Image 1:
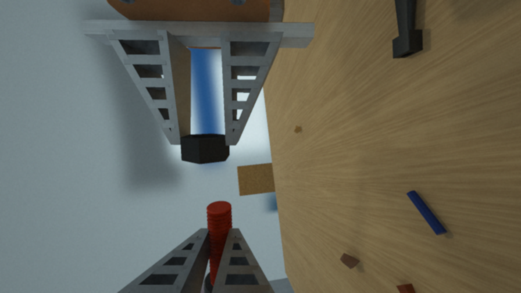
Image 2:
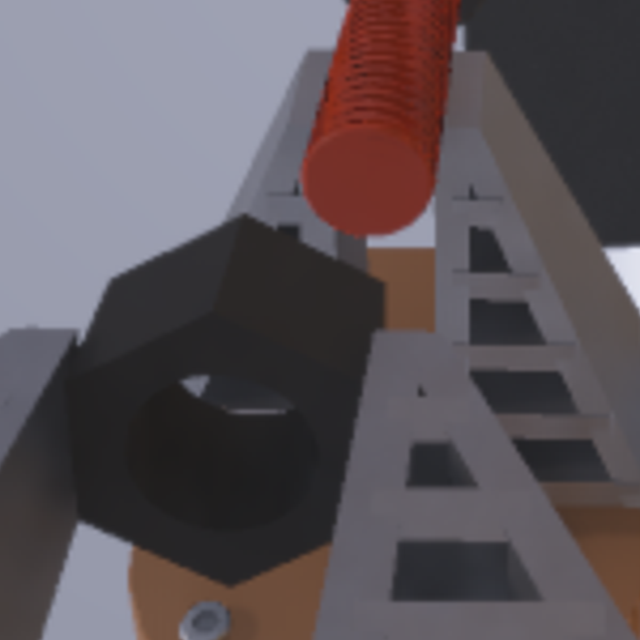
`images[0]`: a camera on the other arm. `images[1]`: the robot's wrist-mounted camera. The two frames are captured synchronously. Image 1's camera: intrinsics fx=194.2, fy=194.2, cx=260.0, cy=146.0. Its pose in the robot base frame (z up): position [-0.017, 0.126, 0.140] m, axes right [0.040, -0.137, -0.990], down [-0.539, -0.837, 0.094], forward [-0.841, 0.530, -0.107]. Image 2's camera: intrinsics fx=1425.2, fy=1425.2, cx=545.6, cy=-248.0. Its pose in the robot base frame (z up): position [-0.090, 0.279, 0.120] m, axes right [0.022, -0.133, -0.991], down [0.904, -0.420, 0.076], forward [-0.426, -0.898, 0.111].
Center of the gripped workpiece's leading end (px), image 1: (207, 158)
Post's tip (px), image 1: (219, 206)
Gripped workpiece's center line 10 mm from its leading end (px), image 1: (206, 136)
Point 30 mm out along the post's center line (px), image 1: (216, 143)
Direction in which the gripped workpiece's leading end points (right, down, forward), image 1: [-0.01, 0.98, 0.18]
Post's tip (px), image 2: (367, 184)
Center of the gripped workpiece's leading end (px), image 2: (252, 343)
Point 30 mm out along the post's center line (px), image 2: (309, 456)
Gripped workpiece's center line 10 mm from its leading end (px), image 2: (222, 452)
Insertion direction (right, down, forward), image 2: [0.01, -0.32, 0.95]
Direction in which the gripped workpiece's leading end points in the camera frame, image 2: [0.00, -0.31, 0.95]
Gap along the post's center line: 23 mm
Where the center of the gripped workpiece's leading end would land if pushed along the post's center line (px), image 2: (306, 156)
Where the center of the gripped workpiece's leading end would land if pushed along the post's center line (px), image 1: (209, 203)
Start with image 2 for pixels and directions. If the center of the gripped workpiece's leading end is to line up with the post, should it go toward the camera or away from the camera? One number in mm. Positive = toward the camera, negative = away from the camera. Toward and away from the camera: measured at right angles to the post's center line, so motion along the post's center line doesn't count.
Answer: -1
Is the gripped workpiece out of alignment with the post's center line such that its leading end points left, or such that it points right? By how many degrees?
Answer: Left, 0.5°
